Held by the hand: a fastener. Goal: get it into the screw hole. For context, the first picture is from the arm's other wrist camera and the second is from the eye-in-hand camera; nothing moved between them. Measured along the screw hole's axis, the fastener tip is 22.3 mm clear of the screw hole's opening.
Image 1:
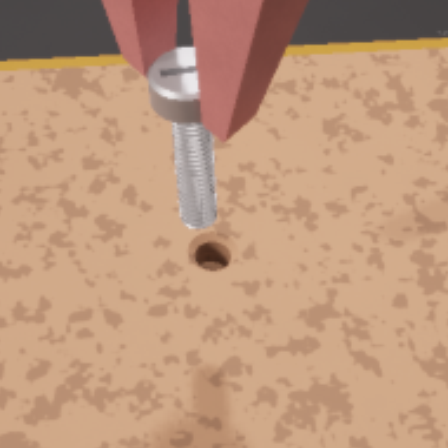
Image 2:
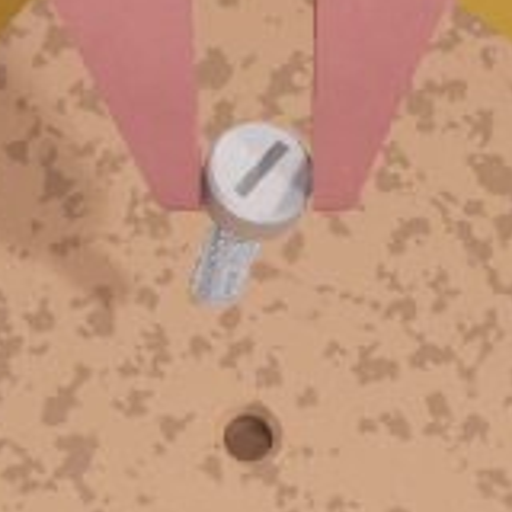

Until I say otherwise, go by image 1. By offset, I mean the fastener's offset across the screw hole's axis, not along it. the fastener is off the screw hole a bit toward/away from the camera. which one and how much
toward, 11.3 mm
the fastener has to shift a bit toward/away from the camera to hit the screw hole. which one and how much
away, 11.3 mm
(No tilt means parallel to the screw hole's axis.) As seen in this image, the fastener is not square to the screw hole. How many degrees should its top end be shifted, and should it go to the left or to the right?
7 degrees, to the right
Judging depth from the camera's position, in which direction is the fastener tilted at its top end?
Away from the camera's position
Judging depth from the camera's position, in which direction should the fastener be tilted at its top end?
Toward the camera's position
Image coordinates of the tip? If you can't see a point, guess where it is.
(198, 217)
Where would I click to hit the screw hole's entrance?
(213, 251)
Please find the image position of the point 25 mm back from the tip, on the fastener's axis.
(188, 86)
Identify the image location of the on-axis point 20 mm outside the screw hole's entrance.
(220, 174)
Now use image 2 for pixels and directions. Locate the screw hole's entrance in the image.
(248, 435)
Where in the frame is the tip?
(213, 283)
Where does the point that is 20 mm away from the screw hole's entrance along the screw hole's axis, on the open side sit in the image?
(255, 375)
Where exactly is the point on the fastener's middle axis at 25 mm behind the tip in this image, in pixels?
(256, 181)
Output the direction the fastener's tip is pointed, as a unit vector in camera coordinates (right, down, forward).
[-0.22, 0.18, 0.96]
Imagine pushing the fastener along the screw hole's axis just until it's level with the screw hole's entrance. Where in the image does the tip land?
(210, 358)
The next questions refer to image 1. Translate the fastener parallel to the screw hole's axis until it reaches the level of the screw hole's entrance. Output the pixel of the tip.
(192, 301)
